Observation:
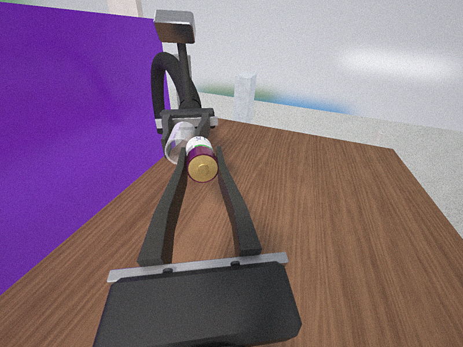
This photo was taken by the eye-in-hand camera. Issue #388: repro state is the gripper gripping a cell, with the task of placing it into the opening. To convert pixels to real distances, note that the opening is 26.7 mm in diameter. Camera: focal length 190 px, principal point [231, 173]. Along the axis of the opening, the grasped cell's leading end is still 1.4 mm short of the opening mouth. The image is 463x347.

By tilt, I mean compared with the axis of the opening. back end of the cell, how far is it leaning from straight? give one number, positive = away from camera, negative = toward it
-4.9°
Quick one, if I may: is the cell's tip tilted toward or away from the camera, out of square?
Away
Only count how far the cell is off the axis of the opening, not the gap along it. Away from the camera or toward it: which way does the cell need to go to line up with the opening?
away
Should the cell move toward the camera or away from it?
away
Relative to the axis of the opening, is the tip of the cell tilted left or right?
left
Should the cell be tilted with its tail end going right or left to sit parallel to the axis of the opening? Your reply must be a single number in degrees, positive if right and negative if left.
-4.0
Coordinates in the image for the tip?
[199, 148]
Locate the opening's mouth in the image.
[180, 152]
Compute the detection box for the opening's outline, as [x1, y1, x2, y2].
[166, 140, 193, 163]
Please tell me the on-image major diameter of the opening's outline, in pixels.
27
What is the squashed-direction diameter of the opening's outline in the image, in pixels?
23
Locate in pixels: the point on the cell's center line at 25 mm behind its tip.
[200, 157]
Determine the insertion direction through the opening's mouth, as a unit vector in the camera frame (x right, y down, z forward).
[-0.13, -0.51, 0.85]
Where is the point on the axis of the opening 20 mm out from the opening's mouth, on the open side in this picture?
[178, 161]
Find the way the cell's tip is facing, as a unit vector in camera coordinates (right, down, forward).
[-0.21, -0.44, 0.87]
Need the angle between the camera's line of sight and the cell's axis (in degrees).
19.2
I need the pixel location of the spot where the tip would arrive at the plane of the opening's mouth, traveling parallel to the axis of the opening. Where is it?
[199, 148]
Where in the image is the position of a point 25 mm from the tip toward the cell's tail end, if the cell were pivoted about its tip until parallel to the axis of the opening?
[198, 159]
